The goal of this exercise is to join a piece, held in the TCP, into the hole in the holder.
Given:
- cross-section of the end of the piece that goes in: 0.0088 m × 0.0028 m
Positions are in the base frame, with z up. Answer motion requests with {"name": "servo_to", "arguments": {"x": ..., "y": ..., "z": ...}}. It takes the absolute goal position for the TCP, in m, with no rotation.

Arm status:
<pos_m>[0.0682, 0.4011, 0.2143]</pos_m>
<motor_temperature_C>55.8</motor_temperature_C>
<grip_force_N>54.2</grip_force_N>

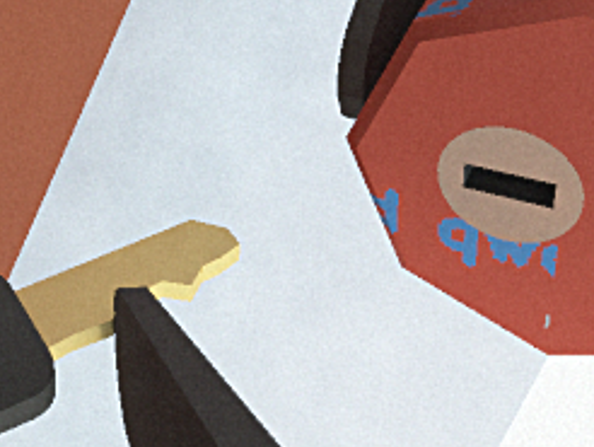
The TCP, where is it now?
[0.0682, 0.4011, 0.2143]
